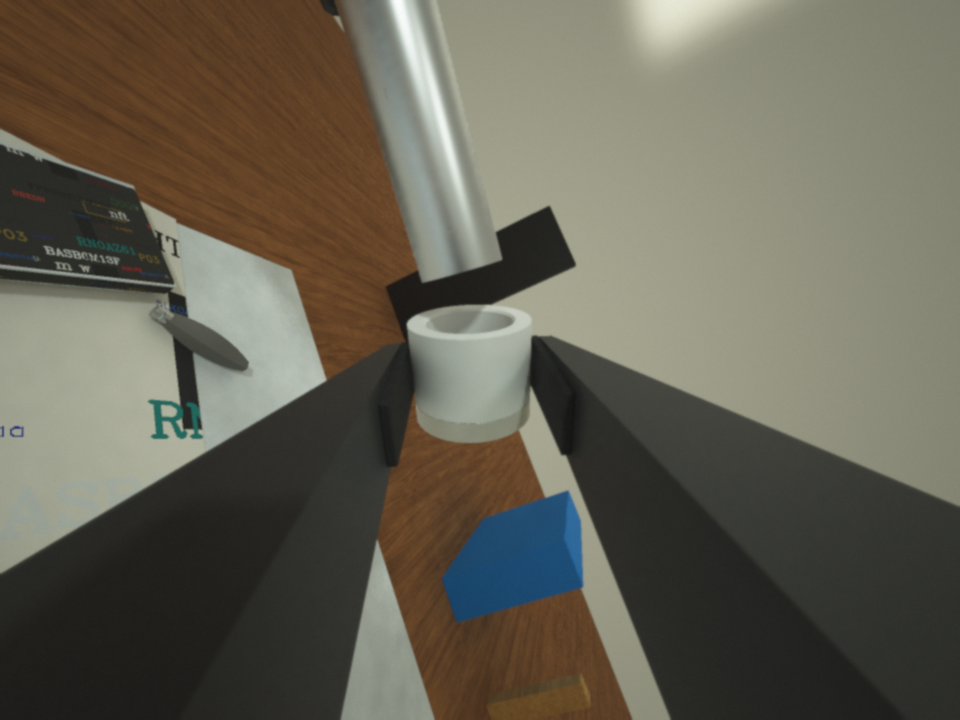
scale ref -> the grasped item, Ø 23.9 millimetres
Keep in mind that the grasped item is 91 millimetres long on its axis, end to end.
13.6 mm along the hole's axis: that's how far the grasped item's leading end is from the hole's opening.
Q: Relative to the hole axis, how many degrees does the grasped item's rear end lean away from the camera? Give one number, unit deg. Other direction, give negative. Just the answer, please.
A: 7.3
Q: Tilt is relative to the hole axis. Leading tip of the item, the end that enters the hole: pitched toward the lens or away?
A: Toward the lens
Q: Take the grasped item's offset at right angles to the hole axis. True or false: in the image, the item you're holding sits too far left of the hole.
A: True
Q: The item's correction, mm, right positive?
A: 1.5 mm
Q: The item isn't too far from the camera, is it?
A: Yes, it is.
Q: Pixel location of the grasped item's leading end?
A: (462, 271)
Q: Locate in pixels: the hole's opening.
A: (469, 319)
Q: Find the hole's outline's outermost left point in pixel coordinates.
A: (425, 321)
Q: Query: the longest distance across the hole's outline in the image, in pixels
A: 87 px
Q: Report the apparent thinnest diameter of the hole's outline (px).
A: 24 px
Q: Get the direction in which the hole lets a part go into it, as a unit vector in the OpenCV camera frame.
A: [0.03, 0.93, 0.37]
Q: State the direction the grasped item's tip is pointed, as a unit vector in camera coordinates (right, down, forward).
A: [0.27, 0.93, 0.25]
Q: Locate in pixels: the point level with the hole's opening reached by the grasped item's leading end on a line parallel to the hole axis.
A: (464, 316)
